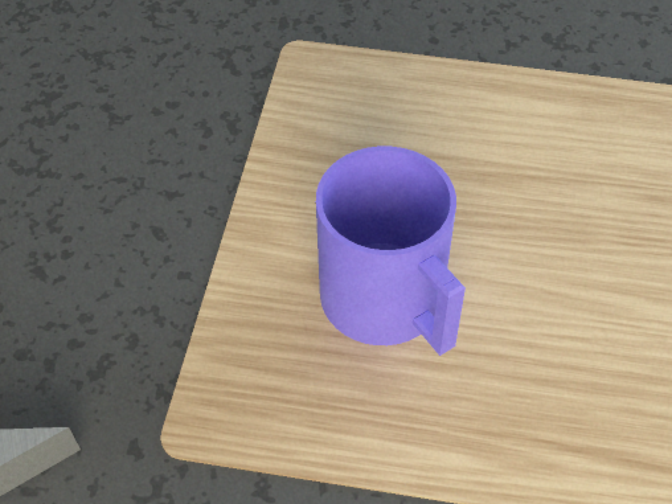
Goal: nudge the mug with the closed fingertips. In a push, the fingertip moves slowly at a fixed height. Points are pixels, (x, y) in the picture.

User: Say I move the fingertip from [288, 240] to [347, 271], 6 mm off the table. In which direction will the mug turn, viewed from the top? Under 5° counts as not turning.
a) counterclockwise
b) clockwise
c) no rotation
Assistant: c
